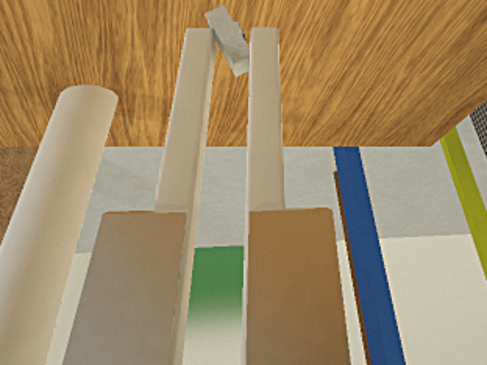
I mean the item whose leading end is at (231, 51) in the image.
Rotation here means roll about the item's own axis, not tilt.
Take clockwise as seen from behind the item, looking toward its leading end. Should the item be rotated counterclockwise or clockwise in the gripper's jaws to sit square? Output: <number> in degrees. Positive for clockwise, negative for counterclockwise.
29.4
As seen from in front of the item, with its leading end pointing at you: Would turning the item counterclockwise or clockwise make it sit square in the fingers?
counterclockwise
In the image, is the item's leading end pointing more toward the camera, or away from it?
away
